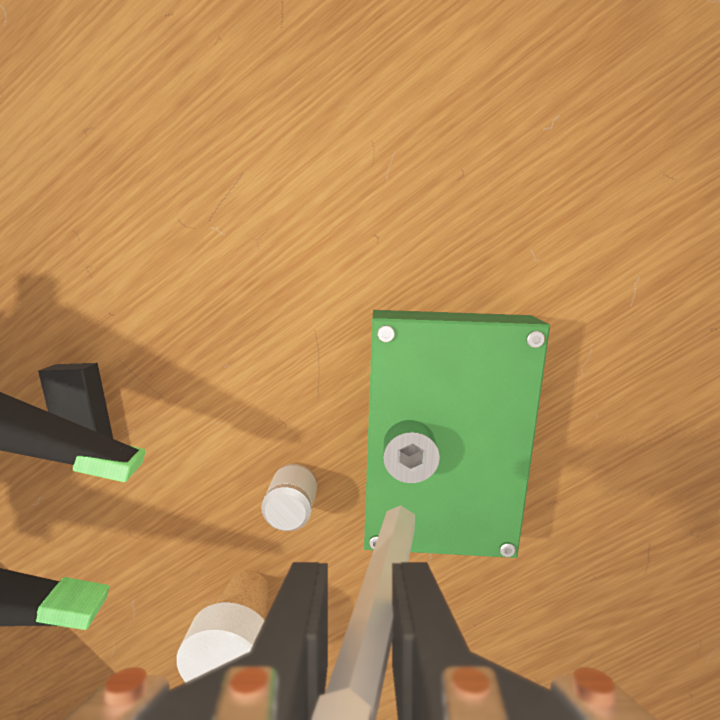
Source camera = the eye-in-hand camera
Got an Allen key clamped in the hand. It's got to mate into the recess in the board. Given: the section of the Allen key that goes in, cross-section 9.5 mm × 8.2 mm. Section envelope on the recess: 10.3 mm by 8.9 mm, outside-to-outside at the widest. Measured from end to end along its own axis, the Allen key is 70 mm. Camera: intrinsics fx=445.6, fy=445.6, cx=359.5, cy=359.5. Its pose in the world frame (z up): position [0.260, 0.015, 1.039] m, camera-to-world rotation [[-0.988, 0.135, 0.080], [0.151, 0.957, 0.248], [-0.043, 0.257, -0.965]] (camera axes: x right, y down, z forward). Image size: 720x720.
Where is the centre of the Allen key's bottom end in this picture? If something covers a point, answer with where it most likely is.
[400, 519]
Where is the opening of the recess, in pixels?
[411, 458]
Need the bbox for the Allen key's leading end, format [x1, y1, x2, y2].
[388, 507, 413, 531]
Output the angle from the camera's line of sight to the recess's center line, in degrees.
28°
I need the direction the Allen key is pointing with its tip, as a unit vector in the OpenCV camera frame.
[0.23, -0.17, 0.96]
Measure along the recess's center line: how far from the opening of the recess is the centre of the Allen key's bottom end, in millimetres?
41.6 mm
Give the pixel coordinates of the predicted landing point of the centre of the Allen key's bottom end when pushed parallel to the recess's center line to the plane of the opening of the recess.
[395, 453]
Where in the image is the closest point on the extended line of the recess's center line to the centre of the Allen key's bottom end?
[421, 525]
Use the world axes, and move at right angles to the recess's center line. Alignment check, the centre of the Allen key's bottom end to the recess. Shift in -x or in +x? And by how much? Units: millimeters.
-x, 5.6 mm
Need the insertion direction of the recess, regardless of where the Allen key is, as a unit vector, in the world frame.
[0.00, 0.00, -1.00]
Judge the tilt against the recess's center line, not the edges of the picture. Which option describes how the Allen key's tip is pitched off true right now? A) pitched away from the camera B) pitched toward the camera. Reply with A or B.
A
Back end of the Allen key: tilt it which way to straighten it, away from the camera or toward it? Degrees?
Away from the camera, 6°
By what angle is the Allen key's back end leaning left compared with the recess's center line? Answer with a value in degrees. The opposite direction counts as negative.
10
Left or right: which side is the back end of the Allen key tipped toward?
Left
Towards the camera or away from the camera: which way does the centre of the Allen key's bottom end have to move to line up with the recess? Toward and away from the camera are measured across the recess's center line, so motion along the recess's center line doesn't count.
Away
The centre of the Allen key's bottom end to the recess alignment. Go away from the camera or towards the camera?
Away
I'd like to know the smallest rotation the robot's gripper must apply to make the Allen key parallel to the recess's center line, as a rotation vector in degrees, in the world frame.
[-6, -10, 0]
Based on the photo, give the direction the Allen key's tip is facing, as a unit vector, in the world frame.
[-0.17, 0.11, -0.98]
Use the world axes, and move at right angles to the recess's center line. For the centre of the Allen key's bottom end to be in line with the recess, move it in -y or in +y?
+y
